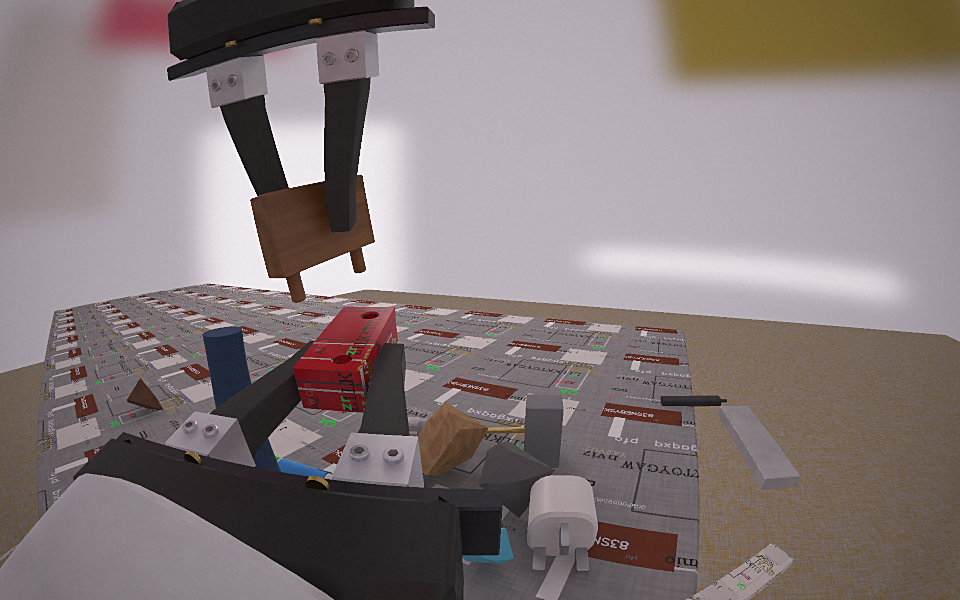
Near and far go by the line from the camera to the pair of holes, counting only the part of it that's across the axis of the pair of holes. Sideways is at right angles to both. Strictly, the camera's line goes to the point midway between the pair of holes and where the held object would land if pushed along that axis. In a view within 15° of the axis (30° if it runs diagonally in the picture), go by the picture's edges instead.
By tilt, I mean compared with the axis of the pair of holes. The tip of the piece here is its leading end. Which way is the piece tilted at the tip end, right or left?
Right
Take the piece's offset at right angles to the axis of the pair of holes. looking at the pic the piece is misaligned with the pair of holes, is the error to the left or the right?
to the left
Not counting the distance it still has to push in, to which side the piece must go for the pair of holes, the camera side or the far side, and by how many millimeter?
To the camera side, 28 mm.
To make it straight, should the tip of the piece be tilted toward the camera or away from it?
The tip should be tilted 4° away from the camera.
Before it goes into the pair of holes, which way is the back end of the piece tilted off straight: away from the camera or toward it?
The back end is tilted 4° away from the camera.
